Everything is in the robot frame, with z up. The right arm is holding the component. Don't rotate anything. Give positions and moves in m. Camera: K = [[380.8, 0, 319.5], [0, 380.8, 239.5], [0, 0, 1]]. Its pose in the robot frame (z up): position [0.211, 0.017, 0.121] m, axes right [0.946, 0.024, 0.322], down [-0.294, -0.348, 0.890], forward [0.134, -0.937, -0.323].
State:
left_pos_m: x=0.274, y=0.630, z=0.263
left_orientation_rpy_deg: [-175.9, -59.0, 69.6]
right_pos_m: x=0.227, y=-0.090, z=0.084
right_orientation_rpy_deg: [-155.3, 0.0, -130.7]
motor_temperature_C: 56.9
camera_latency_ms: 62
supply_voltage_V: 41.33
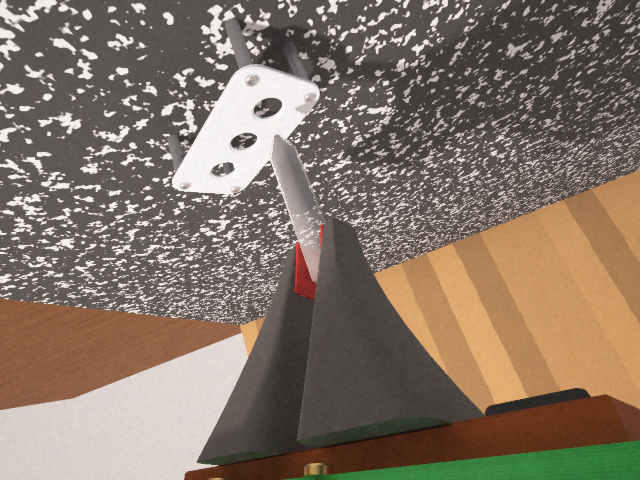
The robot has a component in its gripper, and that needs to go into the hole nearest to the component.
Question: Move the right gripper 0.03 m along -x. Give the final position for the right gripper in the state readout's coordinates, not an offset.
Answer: x=0.197, y=-0.090, z=0.084
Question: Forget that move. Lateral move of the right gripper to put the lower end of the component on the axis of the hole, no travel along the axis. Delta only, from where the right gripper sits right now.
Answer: x=0.001, y=-0.003, z=0.000
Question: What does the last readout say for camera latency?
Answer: 62 ms
